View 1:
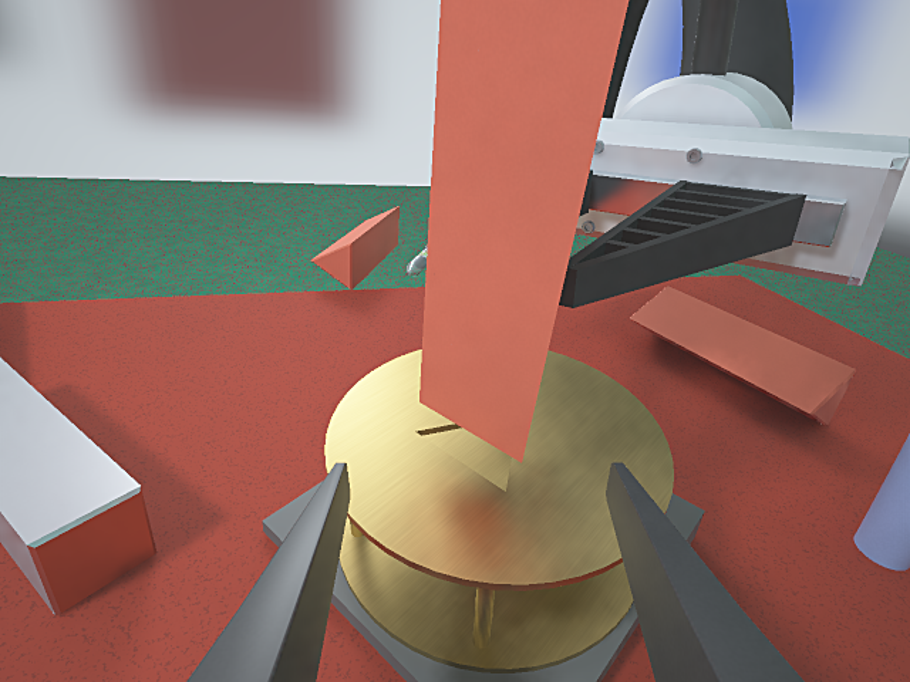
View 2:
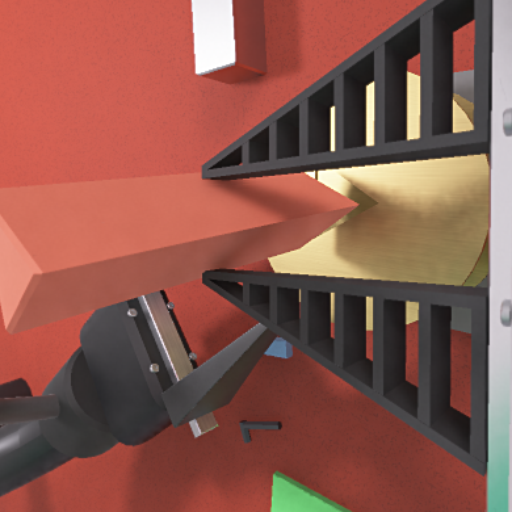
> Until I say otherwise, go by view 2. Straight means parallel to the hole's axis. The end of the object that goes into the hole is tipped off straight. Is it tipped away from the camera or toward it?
toward

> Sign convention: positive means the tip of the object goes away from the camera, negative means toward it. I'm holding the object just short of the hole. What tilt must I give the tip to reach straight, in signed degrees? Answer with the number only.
2.1

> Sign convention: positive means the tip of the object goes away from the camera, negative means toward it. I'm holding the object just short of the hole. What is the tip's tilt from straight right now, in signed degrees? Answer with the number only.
-2.1

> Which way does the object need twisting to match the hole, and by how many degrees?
Clockwise, 5.6°

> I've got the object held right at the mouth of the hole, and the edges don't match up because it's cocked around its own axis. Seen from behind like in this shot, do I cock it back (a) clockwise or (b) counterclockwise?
a

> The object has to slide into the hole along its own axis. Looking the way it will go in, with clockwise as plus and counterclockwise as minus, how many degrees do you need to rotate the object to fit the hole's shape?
+5.6°

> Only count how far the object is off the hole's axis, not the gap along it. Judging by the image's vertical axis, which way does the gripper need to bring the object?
Up

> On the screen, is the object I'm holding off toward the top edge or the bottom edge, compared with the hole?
bottom

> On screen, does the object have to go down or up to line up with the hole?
Up

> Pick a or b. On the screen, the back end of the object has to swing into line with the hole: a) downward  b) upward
b

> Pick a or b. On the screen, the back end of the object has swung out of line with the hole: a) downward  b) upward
a

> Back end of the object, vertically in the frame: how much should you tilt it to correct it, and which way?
5.1°, up
